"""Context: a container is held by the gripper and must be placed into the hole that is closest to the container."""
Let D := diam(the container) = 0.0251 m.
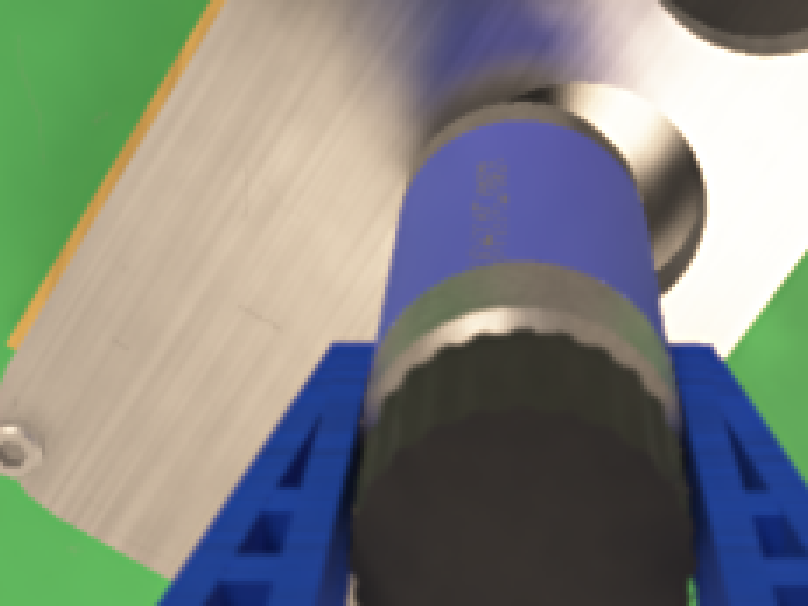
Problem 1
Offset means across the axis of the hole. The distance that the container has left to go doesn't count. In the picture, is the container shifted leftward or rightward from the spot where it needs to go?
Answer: It's shifted leftward.
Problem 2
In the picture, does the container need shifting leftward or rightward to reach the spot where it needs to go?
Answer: It needs shifting rightward.
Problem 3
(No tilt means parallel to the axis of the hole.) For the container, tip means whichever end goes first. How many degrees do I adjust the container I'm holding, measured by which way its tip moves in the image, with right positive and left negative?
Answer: 2°
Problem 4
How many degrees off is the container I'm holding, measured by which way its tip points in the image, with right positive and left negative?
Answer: -2°
